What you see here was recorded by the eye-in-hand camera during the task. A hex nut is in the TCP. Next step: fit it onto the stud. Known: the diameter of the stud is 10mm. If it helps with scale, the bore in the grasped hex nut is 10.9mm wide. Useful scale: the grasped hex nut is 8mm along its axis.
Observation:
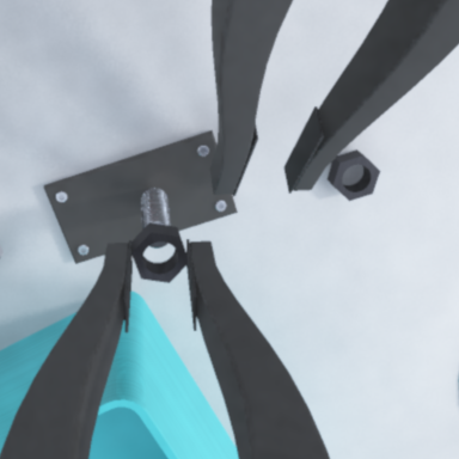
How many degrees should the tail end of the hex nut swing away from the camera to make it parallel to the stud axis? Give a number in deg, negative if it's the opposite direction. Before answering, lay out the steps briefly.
If it were straight, the hex nut would be seen about 24° from end-on
It's seen about 24° from end-on
Its tail end leans 24 - 24 = 0°
=> 0
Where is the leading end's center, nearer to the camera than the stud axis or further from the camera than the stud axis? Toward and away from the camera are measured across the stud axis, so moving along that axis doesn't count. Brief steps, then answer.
Leading end at (158, 247), stud at (157, 235)
Gap along the axis ≈ 4.2 mm
Pushed straight on, it lands at (157, 242)
Its miss has a component of 6.6 px further from the camera
Scale that way ≈ 2.8 px/mm
Offset = 6.6 / 2.8 = 2.4 mm
=> Further
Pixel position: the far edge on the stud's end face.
(158, 248)
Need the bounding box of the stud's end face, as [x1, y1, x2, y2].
[142, 221, 171, 248]
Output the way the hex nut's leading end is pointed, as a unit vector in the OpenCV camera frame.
[-0.10, -0.33, 0.94]
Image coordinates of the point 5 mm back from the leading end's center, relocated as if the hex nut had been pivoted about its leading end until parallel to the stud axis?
(158, 253)
